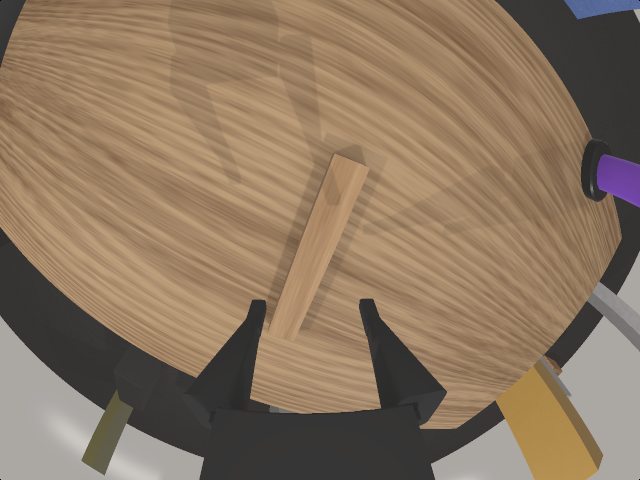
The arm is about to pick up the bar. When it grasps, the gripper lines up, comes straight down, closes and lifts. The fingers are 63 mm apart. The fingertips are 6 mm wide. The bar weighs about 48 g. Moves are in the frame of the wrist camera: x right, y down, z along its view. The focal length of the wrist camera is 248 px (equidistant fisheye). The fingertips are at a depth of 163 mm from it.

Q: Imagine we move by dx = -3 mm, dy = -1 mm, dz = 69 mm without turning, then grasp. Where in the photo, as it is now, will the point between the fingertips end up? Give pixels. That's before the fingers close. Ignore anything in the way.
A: (311, 285)

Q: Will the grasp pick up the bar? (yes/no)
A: yes
